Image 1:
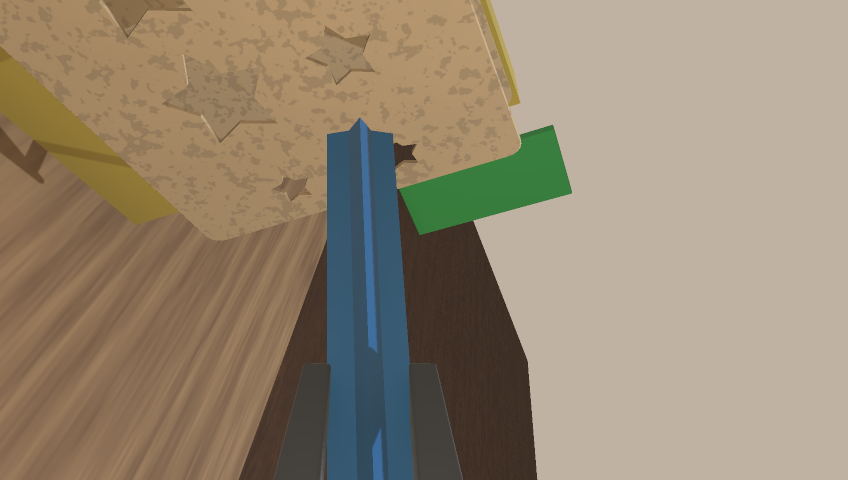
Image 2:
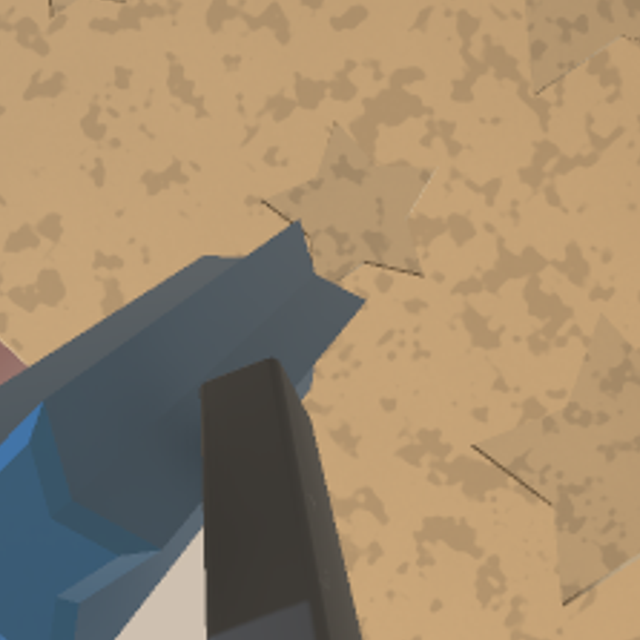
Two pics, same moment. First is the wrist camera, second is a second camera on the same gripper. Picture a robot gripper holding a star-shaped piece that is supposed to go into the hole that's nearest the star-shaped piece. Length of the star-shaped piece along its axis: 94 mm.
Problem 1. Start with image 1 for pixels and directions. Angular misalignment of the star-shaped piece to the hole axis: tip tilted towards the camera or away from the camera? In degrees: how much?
towards, 5°
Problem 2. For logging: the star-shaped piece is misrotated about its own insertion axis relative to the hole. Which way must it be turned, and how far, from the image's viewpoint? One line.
counterclockwise 25 degrees
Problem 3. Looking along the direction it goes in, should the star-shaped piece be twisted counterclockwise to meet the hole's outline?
Yes.
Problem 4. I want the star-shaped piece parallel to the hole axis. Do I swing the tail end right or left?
left
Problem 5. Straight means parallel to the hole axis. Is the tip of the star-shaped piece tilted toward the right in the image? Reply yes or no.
no
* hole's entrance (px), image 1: x=342, y=55
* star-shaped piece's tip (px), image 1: x=359, y=137
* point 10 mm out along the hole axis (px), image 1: x=340, y=75
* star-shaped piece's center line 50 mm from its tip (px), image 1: x=365, y=298
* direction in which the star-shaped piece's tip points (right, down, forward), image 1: [-0.08, -0.84, 0.53]
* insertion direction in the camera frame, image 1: [-0.04, -0.79, 0.62]
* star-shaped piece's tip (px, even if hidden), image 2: x=280, y=302
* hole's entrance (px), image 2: x=354, y=213
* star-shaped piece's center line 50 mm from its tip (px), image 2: x=172, y=401
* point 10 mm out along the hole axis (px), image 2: x=349, y=228
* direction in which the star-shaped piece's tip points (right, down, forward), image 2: [0.18, -0.03, 0.98]
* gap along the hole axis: 37.4 mm
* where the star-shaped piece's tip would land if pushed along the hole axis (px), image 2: x=308, y=232
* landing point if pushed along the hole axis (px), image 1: x=362, y=56
